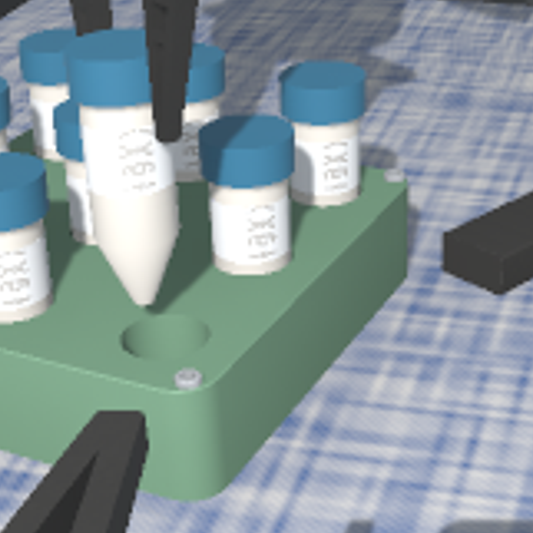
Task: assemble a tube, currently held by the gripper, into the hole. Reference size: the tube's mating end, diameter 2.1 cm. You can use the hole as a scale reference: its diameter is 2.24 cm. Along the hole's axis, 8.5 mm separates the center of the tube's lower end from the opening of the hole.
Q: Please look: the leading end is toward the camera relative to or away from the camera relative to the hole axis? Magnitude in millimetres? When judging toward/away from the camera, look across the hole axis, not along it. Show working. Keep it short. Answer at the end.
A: Leading end at (144, 300), hole at (165, 336)
Gap along the axis ≈ 8.5 mm
Pushed straight in, it lands at (147, 330)
Its miss has a component of 7.7 px away from the camera
Scale that way ≈ 2.01 px/mm
Offset = 7.7 / 2.01 = 3.8 mm
Final answer: 3.8 mm away

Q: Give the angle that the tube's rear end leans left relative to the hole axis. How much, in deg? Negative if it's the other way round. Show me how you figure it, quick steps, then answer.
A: Leading end at (144, 300)
50 mm back along its center line: (124, 108)
If it were straight, that would be at (127, 108)
The difference has a component of 3.2 px left
At about 4.32 px/mm, that's 3.2 / 4.32 = 0.7 mm
Its rear end leans asin(0.7 / 50) = 1° that way, so its leading end points right
Final answer: 1

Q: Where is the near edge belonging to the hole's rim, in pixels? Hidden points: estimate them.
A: (167, 359)

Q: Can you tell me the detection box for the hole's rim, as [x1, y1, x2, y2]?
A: [120, 314, 209, 360]

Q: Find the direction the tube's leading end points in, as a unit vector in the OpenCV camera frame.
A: [-0.01, 0.89, 0.45]

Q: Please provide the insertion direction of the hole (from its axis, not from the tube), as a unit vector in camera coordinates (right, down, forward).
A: [-0.03, 0.89, 0.46]
